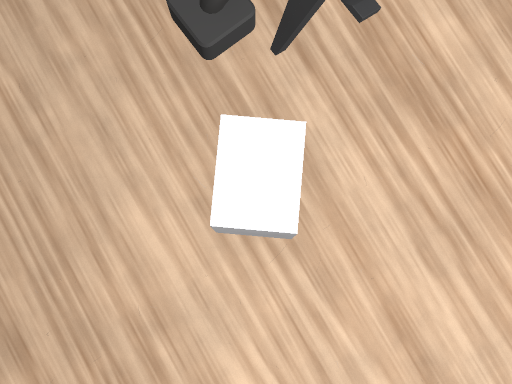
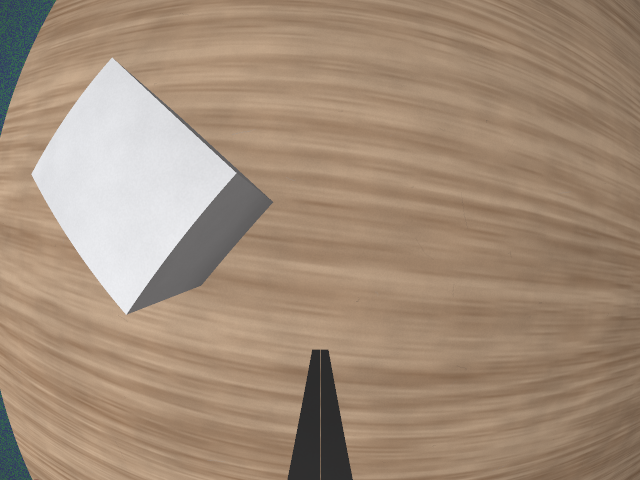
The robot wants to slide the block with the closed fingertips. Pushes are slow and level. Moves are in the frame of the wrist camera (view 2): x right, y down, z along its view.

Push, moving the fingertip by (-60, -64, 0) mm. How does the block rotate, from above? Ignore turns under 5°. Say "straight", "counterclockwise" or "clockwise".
straight

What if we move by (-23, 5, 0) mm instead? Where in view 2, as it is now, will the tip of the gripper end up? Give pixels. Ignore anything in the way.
(271, 365)
